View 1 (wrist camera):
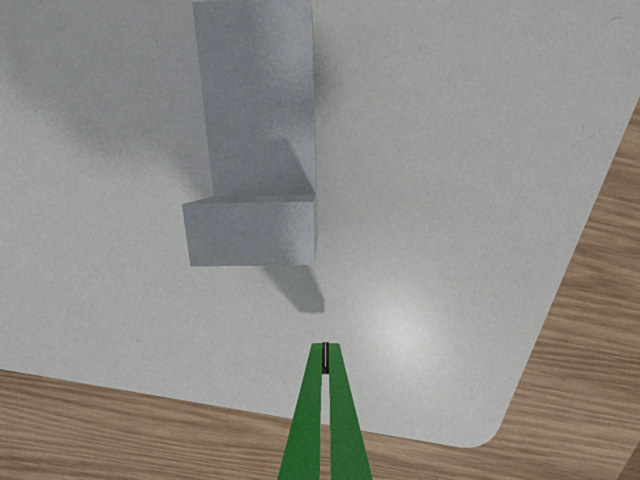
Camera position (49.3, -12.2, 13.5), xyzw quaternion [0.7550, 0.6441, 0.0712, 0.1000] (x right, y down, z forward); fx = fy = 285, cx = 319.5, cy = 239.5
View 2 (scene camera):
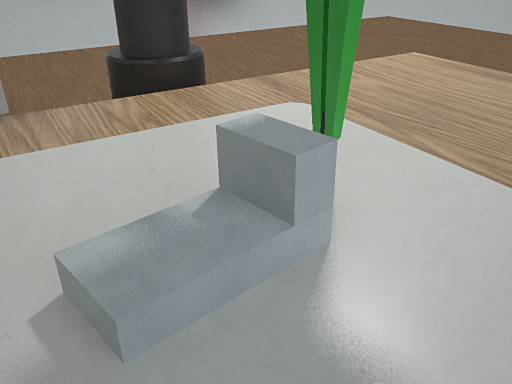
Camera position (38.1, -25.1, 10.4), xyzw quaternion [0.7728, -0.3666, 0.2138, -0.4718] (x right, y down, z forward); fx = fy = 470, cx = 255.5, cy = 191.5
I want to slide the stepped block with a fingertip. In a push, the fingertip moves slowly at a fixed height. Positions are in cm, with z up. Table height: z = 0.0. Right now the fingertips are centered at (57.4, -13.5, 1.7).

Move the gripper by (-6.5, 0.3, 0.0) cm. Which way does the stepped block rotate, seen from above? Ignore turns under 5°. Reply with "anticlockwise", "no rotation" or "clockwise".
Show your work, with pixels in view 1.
The push goes from (325, 347) to (308, 209).
In view 1, it goes mostly up.
The center of mass is at (263, 160).
The push's line passes right of the center of mass.
Pushing up, right of the center of mass, turns it counterclockwise.
Answer: anticlockwise

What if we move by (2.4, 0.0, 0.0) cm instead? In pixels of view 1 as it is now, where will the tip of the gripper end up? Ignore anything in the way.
(333, 390)

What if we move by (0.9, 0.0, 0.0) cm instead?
(328, 364)

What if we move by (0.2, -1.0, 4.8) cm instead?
(293, 453)
